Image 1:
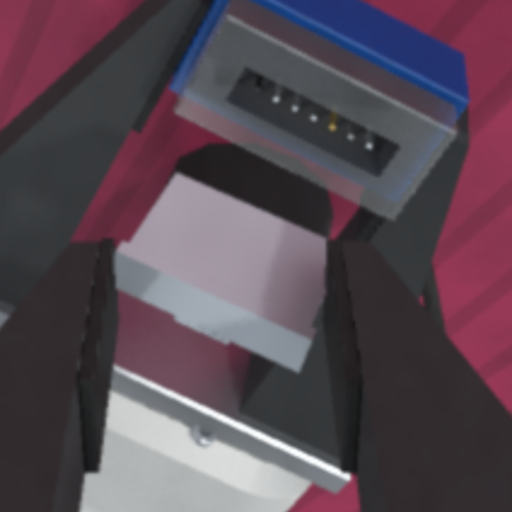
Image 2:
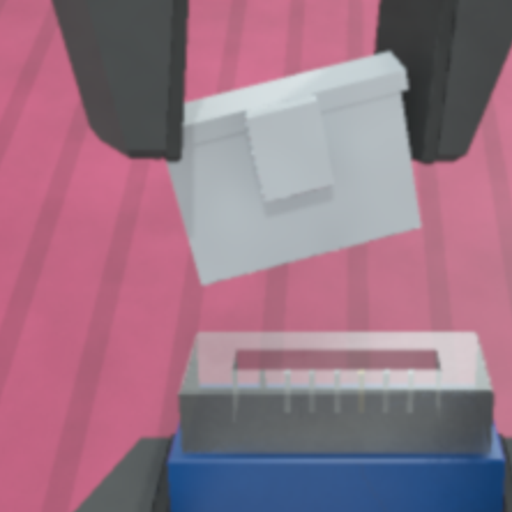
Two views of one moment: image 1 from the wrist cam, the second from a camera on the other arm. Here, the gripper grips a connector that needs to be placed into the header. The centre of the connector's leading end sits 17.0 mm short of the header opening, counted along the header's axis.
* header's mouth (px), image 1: (313, 123)
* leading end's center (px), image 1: (255, 223)
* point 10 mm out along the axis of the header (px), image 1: (308, 160)
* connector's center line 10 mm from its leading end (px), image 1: (229, 271)
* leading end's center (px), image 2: (307, 246)
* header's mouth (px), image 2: (336, 359)
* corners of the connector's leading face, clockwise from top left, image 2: (196, 263), (407, 207), (421, 228), (202, 287)
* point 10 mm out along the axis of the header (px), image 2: (336, 281)
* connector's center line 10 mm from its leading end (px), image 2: (289, 161)
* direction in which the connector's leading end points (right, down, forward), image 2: [0.17, 0.81, 0.56]
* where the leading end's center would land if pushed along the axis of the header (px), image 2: (309, 388)
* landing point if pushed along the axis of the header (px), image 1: (267, 155)
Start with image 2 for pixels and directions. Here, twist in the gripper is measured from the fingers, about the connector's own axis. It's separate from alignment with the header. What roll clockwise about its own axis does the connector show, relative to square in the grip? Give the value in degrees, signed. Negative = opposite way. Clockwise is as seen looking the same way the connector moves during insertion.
14
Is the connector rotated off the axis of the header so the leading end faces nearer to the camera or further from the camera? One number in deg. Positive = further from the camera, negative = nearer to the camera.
10
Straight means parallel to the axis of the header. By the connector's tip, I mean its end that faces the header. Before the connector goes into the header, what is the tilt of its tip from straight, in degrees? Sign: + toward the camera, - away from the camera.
-10°
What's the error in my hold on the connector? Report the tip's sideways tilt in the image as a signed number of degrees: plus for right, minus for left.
10°
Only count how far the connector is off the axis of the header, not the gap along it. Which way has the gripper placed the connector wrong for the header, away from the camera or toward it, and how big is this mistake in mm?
Toward the camera, 7.9 mm.
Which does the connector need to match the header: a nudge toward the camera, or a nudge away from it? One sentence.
It needs a nudge away from the camera.
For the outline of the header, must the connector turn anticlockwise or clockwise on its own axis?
clockwise
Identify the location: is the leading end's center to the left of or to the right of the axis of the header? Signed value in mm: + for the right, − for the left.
-3.2
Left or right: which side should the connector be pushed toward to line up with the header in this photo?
right
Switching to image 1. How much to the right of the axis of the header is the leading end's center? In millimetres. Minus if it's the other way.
-5.7
